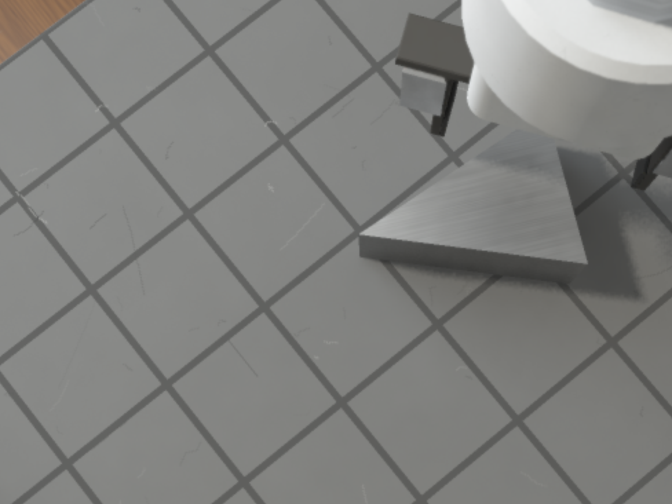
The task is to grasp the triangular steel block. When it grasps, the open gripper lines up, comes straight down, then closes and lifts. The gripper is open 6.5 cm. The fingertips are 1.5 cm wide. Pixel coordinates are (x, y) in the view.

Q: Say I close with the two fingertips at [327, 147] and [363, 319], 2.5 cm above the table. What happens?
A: It slips out of the fingers as they lift.
